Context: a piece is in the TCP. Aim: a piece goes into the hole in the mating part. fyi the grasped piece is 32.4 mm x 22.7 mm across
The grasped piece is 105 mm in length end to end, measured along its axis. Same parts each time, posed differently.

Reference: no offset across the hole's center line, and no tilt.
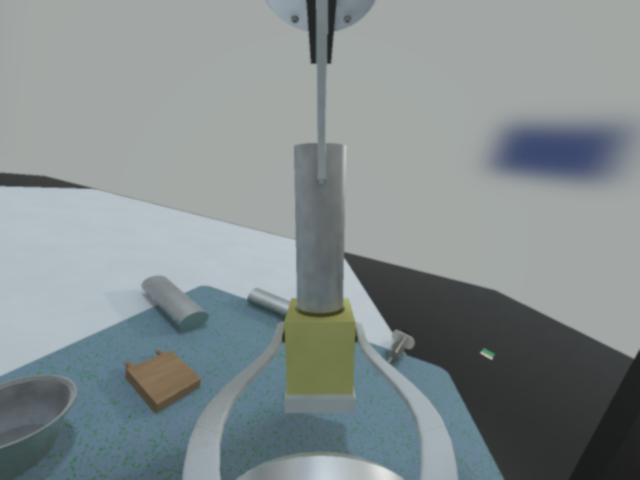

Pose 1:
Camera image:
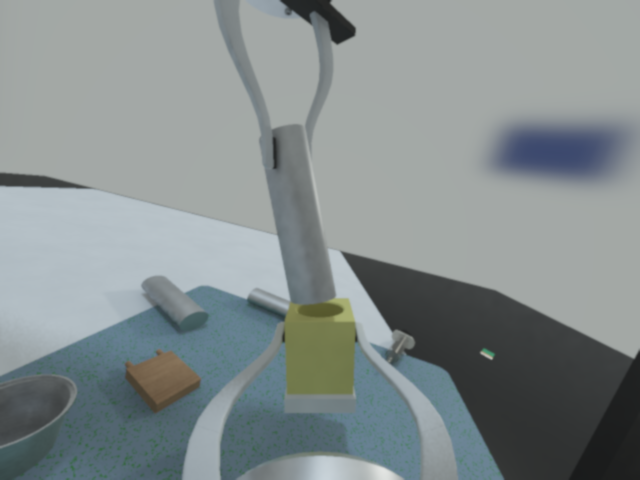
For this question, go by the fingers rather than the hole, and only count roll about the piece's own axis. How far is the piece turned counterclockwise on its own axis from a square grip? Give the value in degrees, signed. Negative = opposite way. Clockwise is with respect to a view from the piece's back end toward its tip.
+13.7
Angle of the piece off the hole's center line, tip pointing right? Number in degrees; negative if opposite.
+10.5
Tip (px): [312, 298]
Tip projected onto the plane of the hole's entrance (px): [313, 316]
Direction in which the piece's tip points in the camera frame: [0.18, 0.98, 0.05]
